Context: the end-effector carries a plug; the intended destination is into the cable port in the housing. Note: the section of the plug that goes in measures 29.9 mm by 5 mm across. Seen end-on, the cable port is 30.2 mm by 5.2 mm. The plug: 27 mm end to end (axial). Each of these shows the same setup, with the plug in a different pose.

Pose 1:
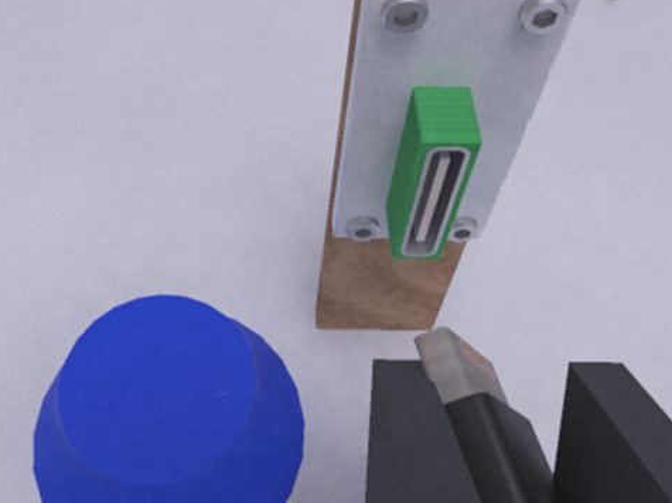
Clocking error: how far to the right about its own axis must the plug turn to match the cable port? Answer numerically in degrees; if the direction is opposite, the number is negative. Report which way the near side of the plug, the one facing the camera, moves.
29
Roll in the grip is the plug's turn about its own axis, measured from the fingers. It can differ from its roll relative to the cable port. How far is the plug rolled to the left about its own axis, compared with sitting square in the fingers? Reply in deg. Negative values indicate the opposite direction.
28
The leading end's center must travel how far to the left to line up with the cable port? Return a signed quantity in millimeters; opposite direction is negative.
0
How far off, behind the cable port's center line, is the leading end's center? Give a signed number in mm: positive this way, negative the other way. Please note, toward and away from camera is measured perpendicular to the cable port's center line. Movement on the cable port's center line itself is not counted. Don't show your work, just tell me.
0

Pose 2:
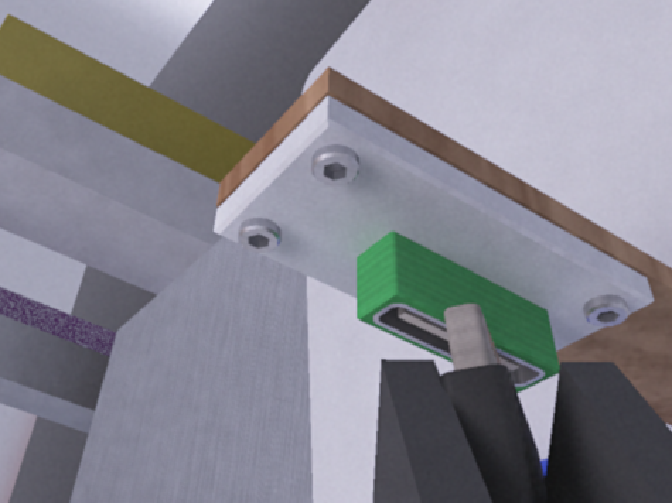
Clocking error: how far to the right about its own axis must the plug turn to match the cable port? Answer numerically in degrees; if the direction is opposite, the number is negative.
-35
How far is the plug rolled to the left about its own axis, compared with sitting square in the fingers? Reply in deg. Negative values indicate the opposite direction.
23
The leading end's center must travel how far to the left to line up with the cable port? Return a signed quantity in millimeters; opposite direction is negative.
3
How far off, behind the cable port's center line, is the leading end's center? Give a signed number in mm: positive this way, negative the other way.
-2

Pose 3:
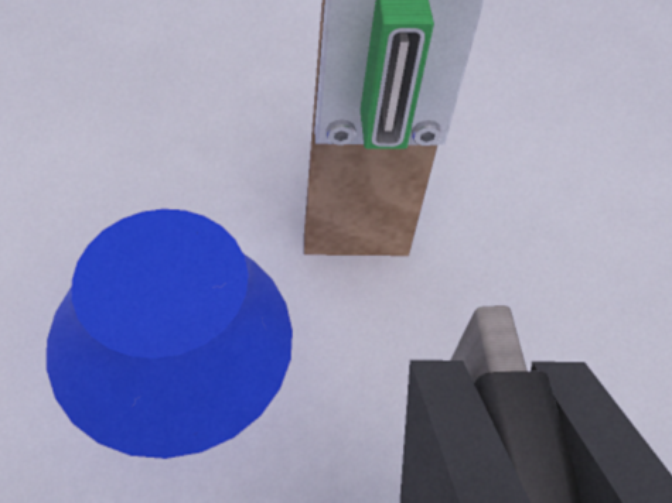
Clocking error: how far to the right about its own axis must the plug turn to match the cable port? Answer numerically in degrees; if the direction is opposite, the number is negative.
0
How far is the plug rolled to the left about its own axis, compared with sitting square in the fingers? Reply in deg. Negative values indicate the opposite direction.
0
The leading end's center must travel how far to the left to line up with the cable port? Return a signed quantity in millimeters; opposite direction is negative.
4
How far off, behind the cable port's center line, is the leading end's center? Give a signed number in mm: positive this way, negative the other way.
2

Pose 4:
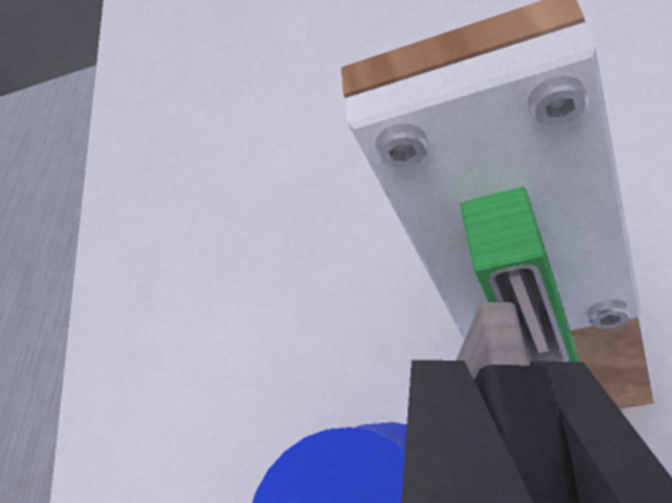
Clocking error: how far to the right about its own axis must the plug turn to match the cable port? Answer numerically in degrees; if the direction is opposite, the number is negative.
-25
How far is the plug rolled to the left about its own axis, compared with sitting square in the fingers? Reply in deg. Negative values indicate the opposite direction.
0
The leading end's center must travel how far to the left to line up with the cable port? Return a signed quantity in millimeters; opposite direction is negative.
-9
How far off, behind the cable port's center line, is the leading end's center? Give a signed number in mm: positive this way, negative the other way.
1

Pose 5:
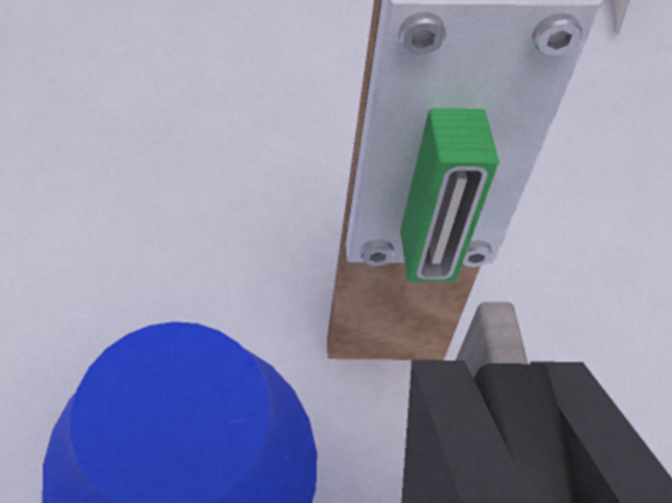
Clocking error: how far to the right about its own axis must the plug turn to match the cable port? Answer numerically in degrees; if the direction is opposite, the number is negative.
0
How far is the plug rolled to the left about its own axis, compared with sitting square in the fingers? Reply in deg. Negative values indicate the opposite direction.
0
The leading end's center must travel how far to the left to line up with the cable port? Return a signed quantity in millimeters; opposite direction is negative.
0
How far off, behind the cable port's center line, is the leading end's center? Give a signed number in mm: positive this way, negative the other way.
0

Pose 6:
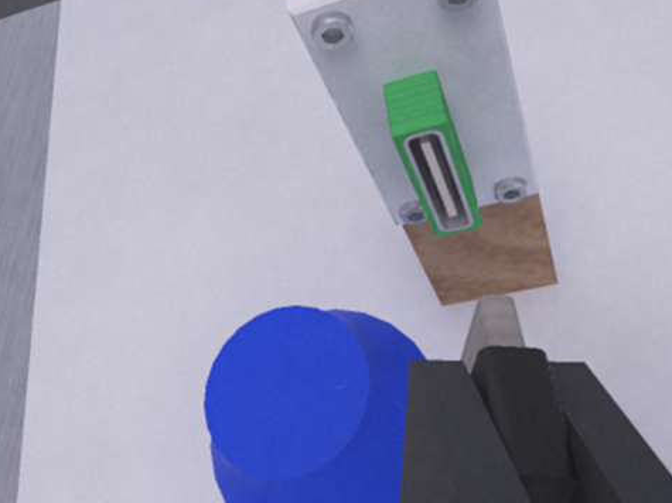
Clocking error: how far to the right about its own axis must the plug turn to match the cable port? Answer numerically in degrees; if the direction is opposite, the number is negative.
-23
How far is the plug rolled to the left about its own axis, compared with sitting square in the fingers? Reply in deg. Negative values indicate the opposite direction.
0
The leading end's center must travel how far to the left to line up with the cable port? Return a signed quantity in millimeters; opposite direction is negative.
0
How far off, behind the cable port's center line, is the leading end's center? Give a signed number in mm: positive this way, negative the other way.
0
